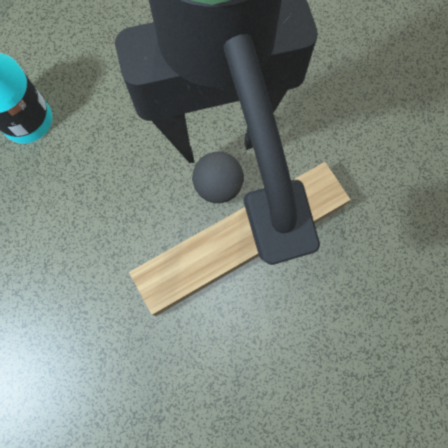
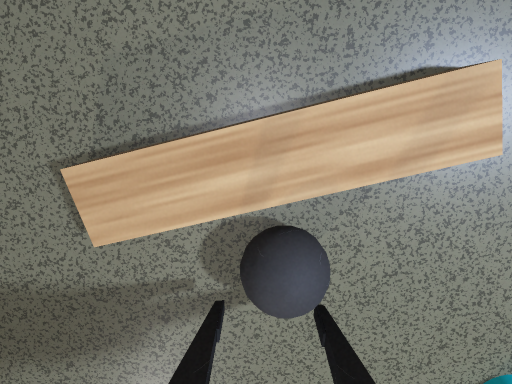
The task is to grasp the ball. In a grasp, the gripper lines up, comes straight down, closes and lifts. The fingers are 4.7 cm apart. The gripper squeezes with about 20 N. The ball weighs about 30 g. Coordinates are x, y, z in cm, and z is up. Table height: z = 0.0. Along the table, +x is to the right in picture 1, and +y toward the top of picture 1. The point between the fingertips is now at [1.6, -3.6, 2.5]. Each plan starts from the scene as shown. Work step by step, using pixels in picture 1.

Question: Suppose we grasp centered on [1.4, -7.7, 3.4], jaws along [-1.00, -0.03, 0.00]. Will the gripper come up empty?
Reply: Open fingertips: [188, 195] and [244, 193]
Their height above the table: 3.4 cm
Way in: clear.
The fingers overlap it by 0.6 cm from their tips.
They meet a corner or a slope.
That's too steep for friction to hold.
Answer: Yes

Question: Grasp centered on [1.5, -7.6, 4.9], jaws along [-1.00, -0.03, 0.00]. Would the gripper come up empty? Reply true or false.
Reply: Open fingertips: [189, 188] and [246, 186]
Their height above the table: 4.9 cm
Way in: clear.
Between the pads: nothing. They close 0.8 cm short of it.
Answer: true

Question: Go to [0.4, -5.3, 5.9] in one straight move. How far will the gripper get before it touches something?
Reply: Path of the gripper's tip: [219, 153] to [204, 155]
Height above the table: 2.5 cm to 5.9 cm
Nothing is in the way.
Answer: All the way

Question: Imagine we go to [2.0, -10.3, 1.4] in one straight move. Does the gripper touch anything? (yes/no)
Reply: Path of the gripper's tip: [219, 153] to [224, 229]
Height above the table: 2.5 cm to 1.4 cm
After 0.4 cm, a finger hits the ball at [194, 167].
Answer: yes

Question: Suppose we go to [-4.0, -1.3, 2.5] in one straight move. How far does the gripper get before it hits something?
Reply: Path of the gripper's tip: [219, 153] to [157, 128]
Height above the table: 2.5 cm to 2.5 cm
Nothing is in the way.
Answer: All the way
